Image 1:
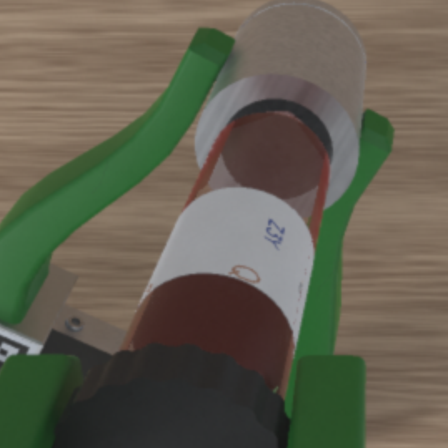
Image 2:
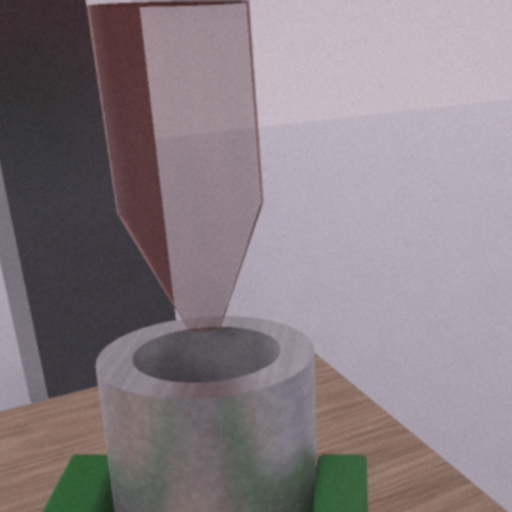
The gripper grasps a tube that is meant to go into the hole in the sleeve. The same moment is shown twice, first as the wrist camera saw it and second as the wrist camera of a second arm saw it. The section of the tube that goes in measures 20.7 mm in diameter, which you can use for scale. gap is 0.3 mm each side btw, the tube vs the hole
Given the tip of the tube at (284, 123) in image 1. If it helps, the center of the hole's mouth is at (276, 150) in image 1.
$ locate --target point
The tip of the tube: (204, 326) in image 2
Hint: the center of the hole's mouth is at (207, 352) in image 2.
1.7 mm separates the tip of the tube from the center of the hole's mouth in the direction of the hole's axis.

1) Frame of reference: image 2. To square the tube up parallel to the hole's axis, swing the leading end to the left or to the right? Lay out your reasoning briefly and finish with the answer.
Leading end at (204, 326)
30 mm back along its center line: (182, 123)
If it were straight, that would be at (189, 123)
The difference has a component of 6.8 px to the left
At about 7.39 px/mm, that's 6.8 / 7.39 = 0.9 mm
Its rear end leans asin(0.9 / 30) = 2° that way, so its leading end points to the right
Answer: left

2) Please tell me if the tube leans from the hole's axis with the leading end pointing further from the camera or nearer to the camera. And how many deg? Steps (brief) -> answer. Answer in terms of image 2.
If it were straight, the tube would be seen about 70° from end-on
It's seen about 69° from end-on
Its rear end leans 70 - 69 = 1° nearer to the camera, so its leading end points further from the camera
Answer: 1° further

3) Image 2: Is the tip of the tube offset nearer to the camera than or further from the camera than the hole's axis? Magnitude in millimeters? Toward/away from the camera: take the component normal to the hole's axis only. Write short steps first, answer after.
Image 2: leading end at (204, 326), hole at (207, 352)
Image 1: leading end at (284, 123), hole at (276, 150)
Let g be the gap along the axis, d the offset away from image 2's camera, and s the offset to the right in image 2
s ≈ -0.2 mm
In image 2 it looks 4.0 mm out along the axis: 0.93 g + 0.37 d = 4.0
In image 1 it looks -5.1 mm out along the axis: 0.45 g - 0.89 d + 0.04 s = -5.1
Solving: g = 1.7 mm, d = 6.6 mm
Answer: 6.6 mm further
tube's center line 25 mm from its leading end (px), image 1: (263, 186)
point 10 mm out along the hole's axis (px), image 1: (270, 174)
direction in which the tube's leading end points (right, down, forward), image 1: [0.04, -0.44, 0.89]
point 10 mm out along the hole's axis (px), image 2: (202, 286)
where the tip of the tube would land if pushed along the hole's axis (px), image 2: (205, 336)
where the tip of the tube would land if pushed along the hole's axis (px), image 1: (285, 119)

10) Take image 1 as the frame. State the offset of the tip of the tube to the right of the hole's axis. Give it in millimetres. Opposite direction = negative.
+0.1
